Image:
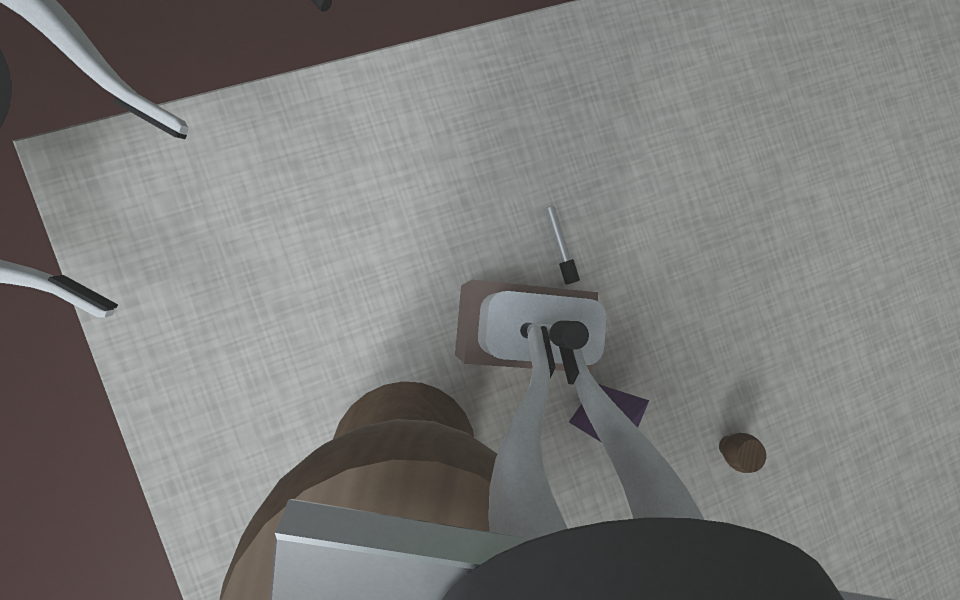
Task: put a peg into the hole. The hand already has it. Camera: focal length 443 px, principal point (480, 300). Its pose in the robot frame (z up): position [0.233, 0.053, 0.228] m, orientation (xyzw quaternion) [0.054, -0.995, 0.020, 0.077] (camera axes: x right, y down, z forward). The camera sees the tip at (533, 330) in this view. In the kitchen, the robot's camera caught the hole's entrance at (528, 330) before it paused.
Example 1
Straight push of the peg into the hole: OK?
Yes. It's lined up and straight, so push it straight in.

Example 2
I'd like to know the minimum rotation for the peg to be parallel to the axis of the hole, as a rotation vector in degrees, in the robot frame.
[-1, 0, 0]

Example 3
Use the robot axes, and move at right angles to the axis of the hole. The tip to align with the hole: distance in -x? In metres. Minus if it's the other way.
-0.0002

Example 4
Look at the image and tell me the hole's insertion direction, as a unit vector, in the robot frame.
[0.00, 0.00, -1.00]

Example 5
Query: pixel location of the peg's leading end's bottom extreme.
(533, 336)

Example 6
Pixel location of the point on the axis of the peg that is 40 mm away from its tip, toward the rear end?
(573, 334)

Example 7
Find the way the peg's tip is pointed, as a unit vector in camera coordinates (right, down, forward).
[-0.16, 0.04, 0.99]

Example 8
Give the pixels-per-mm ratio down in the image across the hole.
2.6

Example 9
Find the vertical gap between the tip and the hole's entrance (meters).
0.0072 m

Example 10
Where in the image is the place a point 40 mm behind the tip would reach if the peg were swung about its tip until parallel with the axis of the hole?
(572, 336)

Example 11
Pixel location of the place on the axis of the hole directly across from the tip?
(533, 331)
